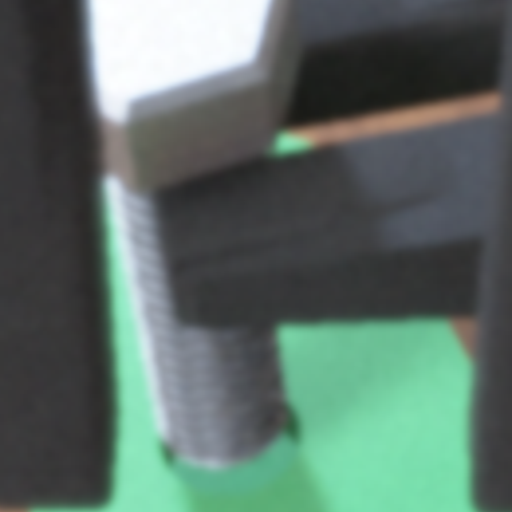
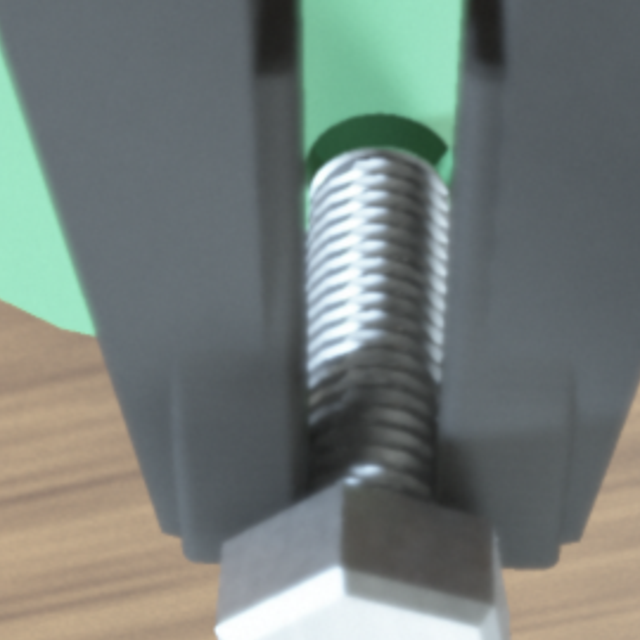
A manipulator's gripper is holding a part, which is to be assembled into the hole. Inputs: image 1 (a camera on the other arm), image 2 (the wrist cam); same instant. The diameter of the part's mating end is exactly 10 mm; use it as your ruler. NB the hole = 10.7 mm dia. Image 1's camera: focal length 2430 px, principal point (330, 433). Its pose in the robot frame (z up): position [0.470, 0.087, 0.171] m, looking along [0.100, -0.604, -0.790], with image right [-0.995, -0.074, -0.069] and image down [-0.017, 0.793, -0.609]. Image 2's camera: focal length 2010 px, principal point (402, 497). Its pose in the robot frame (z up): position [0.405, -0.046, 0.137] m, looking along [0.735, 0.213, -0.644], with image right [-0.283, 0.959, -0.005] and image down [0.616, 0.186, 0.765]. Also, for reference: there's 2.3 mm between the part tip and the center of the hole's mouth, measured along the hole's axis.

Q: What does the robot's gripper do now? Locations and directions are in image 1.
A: It's lined up and straight, so guide it straight in.
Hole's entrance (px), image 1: (230, 437)
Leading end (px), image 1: (224, 418)
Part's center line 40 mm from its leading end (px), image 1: (154, 12)
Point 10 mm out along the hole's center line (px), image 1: (216, 351)
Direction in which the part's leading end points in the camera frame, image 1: [0.07, 0.61, 0.79]
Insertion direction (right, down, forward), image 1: [0.07, 0.61, 0.79]
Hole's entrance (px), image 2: (380, 173)
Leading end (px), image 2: (379, 197)
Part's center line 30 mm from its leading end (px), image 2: (370, 534)
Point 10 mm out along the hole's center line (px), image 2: (378, 272)
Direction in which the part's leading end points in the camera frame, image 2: [0.01, -0.77, 0.64]
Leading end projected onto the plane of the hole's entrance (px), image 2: (379, 175)
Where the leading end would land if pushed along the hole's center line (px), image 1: (227, 437)
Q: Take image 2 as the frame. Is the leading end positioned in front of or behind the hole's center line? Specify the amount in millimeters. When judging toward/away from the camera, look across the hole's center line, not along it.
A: Behind, 0.2 mm
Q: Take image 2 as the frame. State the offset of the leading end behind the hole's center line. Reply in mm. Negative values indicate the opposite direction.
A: 0.2
